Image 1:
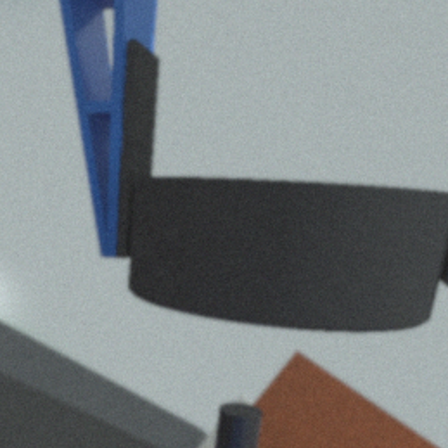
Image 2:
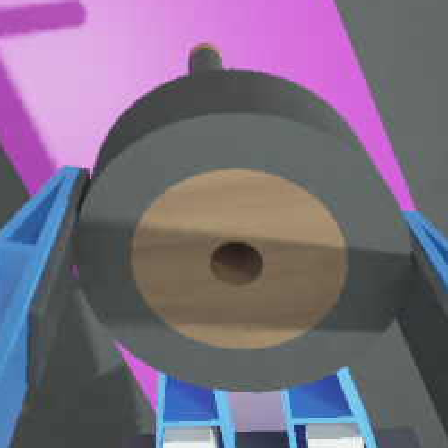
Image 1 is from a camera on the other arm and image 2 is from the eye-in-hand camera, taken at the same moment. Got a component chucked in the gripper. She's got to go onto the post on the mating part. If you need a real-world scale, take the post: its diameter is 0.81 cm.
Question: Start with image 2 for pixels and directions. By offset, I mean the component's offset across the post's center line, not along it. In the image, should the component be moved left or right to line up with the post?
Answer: Left
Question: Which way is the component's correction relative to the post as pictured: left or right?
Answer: Left
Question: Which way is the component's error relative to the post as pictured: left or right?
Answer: Right
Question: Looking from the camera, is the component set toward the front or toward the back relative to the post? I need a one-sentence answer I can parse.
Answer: It is set toward the front.
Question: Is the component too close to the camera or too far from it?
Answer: Too close
